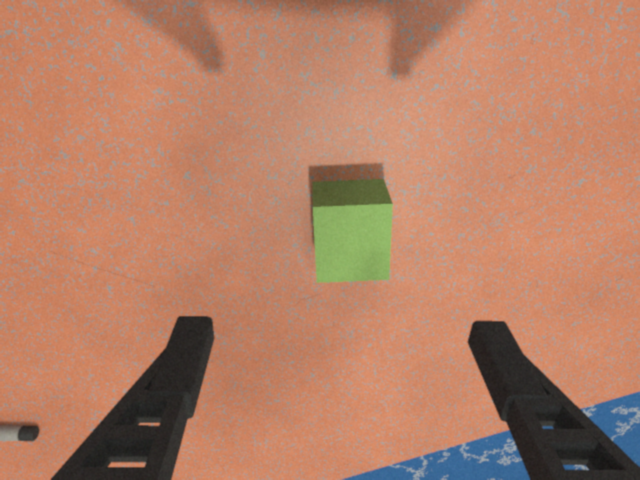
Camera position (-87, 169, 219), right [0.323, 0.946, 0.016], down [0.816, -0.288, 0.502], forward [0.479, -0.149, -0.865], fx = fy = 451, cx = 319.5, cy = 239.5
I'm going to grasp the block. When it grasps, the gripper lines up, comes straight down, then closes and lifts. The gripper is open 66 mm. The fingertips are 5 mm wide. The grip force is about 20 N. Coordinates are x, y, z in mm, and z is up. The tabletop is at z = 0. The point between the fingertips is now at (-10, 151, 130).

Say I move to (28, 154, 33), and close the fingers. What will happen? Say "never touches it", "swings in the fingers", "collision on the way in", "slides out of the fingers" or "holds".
never touches it
